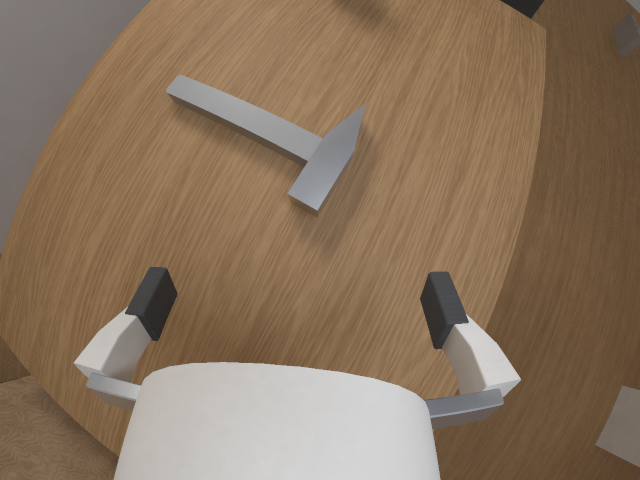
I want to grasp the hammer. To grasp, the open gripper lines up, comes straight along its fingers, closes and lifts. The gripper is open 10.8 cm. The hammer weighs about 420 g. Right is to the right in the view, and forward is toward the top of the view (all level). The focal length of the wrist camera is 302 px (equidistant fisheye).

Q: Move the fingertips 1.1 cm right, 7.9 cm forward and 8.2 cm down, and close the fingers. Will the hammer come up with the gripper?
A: No.
